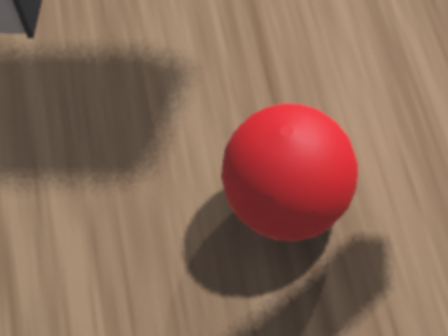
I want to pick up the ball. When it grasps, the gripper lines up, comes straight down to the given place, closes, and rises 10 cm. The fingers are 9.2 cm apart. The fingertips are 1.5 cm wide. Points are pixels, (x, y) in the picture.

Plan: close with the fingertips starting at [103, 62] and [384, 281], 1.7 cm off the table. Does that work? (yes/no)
yes
